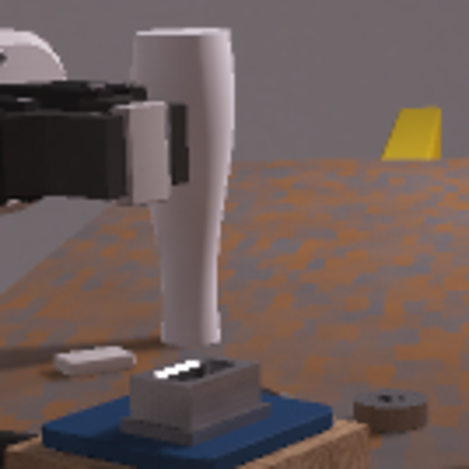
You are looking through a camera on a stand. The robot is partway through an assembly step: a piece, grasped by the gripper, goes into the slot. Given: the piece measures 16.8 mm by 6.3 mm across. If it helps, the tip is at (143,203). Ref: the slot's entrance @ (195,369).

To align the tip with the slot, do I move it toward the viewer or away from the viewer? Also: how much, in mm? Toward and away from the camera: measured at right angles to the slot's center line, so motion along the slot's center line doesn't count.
Can't tell exactly from this view: probably between 27.0 mm toward and 11.0 mm toward. I'd look again from closer, or from another side.
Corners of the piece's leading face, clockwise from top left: (117,206), (153,199), (168,200), (132,206)
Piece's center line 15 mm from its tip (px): (140,149)
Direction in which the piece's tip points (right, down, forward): [0.05, 0.99, 0.10]
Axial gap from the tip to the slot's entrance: 42.1 mm
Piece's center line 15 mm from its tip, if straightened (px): (141,149)
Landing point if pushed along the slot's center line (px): (148,351)
